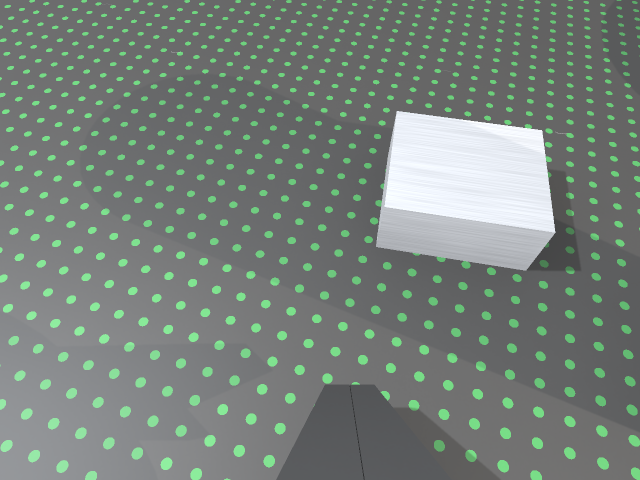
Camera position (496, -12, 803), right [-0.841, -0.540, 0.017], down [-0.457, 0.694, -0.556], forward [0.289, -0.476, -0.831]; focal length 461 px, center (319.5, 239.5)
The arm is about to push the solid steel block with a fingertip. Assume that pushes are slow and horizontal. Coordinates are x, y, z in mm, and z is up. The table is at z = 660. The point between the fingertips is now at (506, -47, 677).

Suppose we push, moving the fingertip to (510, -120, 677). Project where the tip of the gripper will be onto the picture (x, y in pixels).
(446, 206)

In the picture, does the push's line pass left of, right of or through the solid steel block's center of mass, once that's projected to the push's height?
Through it

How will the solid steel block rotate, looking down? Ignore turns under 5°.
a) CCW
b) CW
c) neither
c
